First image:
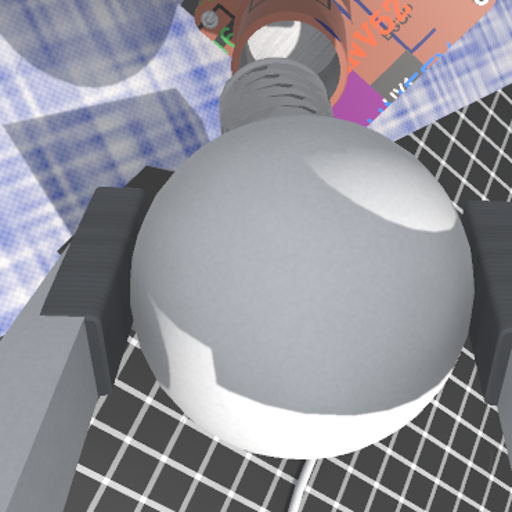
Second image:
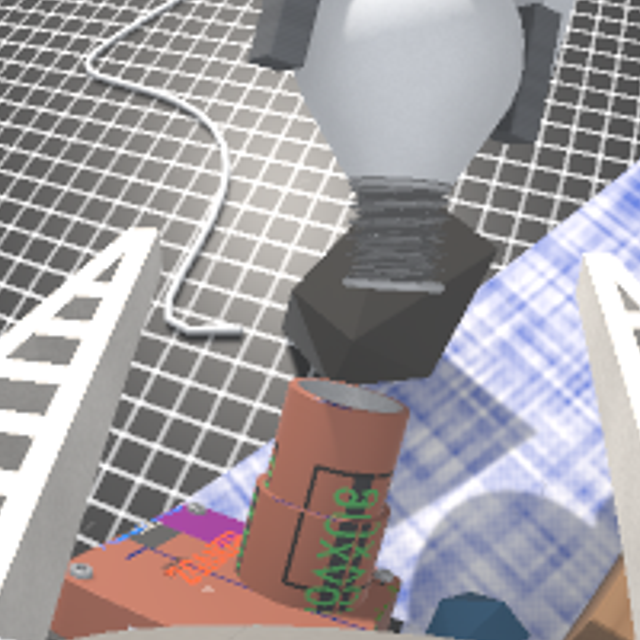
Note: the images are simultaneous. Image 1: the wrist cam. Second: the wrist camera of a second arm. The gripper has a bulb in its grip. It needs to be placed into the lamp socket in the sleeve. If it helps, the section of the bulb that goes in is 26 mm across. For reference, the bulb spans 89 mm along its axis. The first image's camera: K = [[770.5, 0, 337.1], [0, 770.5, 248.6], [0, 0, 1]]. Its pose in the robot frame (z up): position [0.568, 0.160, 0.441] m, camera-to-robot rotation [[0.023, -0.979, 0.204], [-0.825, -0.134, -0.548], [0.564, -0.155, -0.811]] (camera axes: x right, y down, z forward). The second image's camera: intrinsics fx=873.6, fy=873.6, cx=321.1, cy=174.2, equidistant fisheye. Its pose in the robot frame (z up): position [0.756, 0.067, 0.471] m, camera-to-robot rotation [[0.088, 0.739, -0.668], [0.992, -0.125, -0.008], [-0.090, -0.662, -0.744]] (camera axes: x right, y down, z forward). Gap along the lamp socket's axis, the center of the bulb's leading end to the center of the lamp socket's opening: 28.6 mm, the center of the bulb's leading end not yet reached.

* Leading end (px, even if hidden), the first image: [274, 104]
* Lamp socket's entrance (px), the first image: [289, 70]
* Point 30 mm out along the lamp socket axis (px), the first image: [285, 119]
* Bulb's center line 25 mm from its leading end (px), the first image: [284, 168]
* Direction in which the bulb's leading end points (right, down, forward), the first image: [-0.15, -0.66, 0.73]
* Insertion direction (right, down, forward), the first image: [-0.02, -0.57, 0.82]
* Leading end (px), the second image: [393, 288]
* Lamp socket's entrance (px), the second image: [350, 395]
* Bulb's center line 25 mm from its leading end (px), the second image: [399, 187]
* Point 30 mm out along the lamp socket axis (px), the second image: [380, 279]
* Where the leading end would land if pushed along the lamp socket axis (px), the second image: [364, 400]
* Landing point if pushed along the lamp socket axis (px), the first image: [280, 59]
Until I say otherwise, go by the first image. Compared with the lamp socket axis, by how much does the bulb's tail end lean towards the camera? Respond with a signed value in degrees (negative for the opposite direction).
-6
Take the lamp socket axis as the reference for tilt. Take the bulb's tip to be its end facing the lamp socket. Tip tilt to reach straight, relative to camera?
6° away from the camera.
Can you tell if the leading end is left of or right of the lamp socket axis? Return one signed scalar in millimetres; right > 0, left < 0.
-3
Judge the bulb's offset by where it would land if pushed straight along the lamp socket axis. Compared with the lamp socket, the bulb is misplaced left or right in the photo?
Left
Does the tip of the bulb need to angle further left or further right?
Further right
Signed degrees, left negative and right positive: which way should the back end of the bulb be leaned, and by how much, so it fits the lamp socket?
-8°
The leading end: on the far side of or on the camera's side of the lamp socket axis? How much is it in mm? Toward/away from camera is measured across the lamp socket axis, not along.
3 mm to the camera's side
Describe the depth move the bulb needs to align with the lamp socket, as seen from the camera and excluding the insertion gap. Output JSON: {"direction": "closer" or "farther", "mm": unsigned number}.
{"direction": "farther", "mm": 3}
